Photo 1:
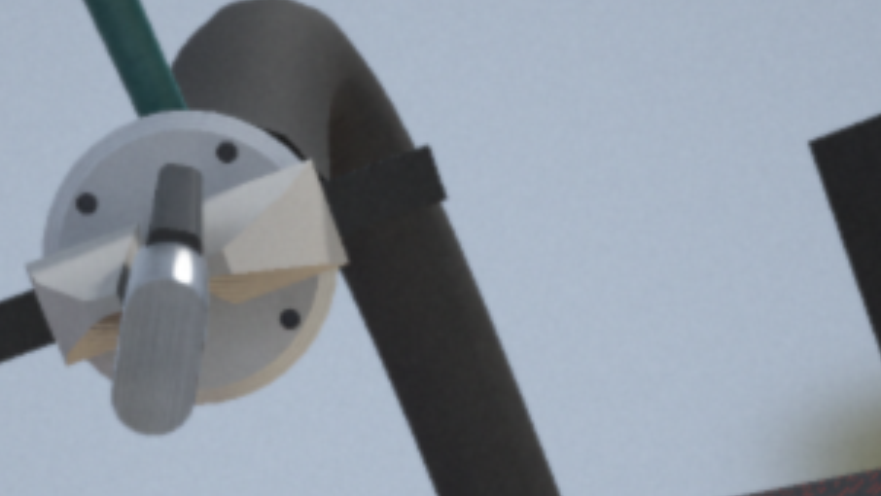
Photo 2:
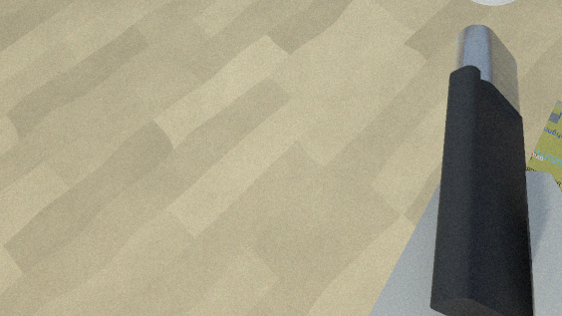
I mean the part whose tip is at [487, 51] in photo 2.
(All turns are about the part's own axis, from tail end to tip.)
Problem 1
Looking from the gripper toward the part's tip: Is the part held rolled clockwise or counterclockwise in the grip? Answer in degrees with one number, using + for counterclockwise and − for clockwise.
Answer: 30.6
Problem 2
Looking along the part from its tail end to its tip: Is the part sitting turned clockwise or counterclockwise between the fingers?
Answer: counterclockwise
